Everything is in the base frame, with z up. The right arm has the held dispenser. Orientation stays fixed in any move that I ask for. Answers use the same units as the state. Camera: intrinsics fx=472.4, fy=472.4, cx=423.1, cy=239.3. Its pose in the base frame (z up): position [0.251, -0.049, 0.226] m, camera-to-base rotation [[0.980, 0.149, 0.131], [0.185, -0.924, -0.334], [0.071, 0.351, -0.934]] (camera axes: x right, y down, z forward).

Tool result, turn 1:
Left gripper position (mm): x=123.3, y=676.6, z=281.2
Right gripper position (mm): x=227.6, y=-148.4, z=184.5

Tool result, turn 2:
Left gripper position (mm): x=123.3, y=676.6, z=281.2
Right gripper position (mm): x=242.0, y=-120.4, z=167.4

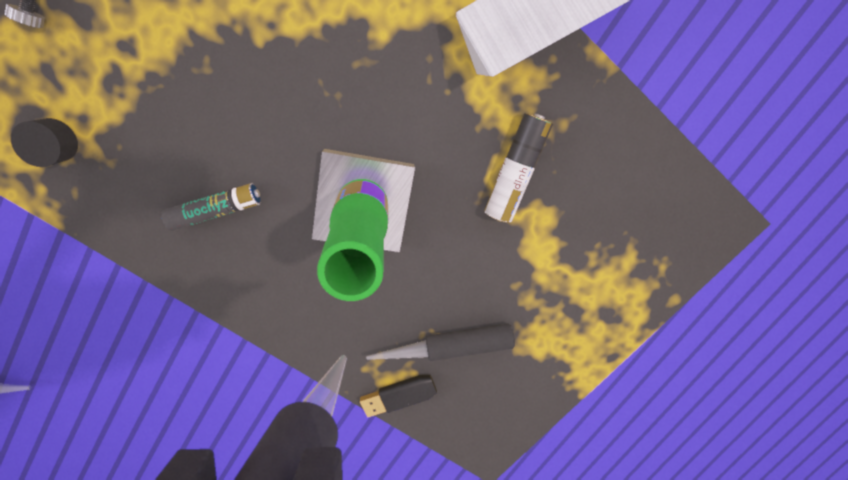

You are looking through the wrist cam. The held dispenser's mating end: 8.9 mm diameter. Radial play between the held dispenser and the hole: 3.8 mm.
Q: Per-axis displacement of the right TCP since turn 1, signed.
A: x=14.4, y=28.0, z=-17.1
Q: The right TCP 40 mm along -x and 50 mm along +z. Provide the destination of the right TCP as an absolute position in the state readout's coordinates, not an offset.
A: x=202.0, y=-120.4, z=217.4
